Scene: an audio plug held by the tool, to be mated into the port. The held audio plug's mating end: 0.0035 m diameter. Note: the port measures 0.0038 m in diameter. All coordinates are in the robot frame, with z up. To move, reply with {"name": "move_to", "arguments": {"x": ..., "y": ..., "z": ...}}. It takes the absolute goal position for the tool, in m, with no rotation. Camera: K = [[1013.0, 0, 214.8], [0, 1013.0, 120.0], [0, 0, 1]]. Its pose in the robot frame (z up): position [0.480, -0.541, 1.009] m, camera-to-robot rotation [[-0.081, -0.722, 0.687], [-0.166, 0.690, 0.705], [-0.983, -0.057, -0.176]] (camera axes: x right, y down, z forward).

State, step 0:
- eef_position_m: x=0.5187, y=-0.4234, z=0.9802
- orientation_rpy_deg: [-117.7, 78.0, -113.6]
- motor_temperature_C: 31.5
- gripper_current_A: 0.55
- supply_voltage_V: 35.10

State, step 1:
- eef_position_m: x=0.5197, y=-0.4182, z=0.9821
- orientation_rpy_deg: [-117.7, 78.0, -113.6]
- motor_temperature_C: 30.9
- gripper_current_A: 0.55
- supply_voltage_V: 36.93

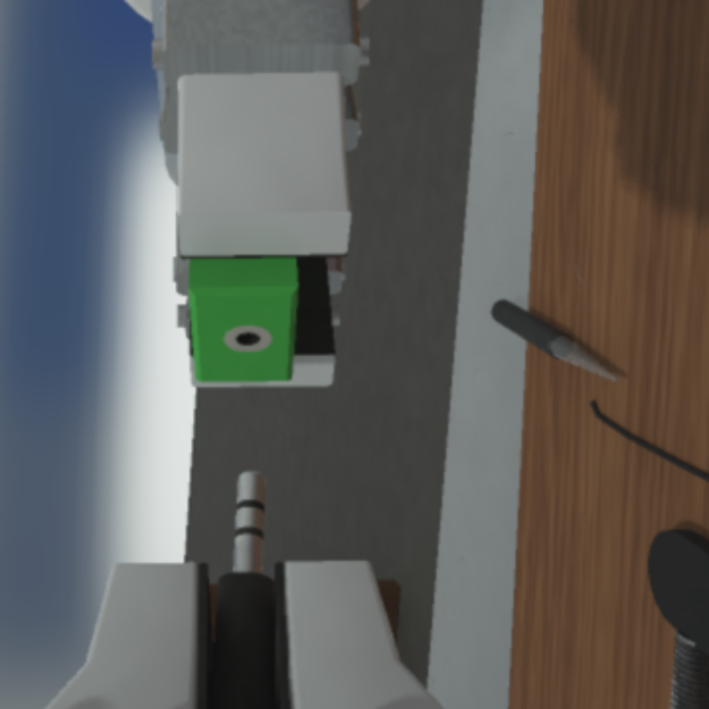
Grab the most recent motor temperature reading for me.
30.9 C
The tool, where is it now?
x=0.5197, y=-0.4182, z=0.9821
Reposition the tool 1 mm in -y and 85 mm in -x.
{"name": "move_to", "arguments": {"x": 0.4347, "y": -0.4192, "z": 0.9821}}
